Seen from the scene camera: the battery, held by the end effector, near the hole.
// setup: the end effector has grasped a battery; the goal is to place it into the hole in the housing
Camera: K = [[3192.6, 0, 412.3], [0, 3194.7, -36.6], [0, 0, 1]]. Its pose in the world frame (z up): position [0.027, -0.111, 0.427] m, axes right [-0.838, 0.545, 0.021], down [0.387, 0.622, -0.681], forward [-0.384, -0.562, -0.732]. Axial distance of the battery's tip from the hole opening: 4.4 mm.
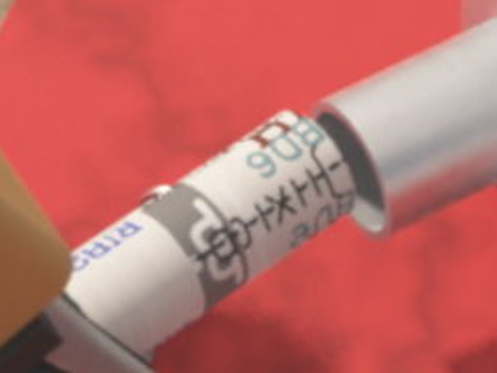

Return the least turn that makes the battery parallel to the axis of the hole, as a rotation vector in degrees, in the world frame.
[0, 0, -10]
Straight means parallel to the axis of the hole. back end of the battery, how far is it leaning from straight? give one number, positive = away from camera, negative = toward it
-5.7°
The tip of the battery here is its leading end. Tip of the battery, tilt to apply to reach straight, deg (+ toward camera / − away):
5.7°
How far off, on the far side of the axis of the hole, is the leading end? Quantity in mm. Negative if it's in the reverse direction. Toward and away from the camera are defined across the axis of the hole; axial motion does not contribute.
-1.1
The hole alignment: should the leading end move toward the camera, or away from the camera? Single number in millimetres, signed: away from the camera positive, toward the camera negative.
+1.1
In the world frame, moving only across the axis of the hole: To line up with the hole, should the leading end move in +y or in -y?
+y
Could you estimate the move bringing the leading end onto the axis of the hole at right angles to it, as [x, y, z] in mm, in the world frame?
[0.0, 2.3, -3.0]
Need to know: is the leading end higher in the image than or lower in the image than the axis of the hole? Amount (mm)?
Higher, 3.6 mm
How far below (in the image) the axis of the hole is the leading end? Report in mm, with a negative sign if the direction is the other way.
-3.6
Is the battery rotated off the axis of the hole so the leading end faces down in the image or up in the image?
Up
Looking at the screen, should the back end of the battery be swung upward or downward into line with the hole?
upward
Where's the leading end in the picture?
[317, 161]
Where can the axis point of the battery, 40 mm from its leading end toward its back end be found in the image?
[112, 301]
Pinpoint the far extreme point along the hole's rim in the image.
[330, 180]
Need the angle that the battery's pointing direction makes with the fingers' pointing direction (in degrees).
62.7°
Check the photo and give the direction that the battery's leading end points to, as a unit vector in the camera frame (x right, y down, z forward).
[0.74, -0.48, 0.48]
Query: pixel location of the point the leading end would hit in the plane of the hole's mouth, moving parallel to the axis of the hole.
[341, 149]
